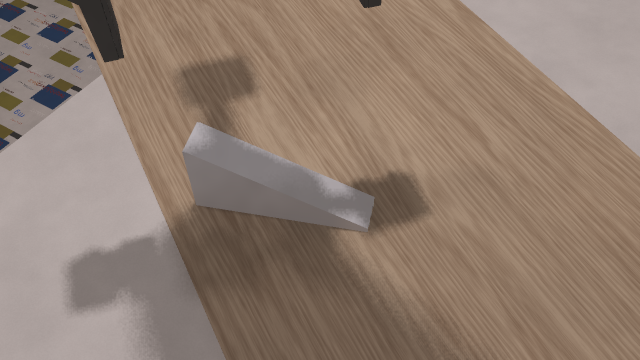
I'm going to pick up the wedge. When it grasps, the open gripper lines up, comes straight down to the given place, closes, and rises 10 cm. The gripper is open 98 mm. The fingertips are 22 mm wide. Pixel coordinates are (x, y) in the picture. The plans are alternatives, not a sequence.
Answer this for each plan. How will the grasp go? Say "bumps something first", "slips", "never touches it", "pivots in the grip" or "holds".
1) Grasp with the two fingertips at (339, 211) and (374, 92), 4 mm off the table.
bumps something first
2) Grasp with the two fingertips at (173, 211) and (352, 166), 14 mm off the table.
slips
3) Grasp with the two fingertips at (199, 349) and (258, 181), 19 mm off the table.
bumps something first
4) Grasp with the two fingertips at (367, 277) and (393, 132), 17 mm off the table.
never touches it
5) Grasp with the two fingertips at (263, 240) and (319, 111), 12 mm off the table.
holds
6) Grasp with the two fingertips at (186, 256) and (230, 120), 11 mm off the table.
holds
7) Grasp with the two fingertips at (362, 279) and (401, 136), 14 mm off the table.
never touches it
